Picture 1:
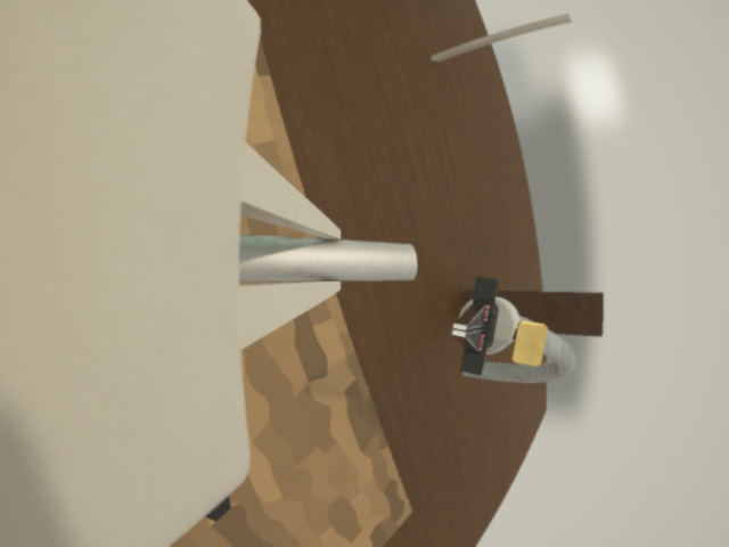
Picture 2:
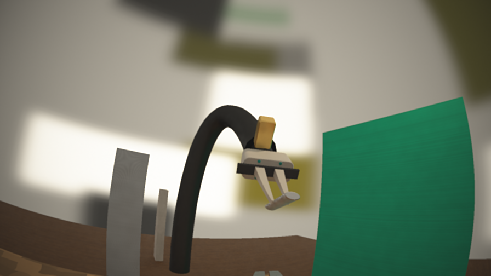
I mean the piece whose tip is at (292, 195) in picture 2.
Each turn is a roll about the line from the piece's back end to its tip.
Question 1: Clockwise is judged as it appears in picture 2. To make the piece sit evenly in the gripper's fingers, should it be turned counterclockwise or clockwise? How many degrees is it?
7° counterclockwise
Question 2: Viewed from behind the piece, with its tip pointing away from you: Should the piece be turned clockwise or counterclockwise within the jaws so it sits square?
clockwise
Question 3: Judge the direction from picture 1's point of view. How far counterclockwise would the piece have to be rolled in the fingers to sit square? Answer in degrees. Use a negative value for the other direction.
-7
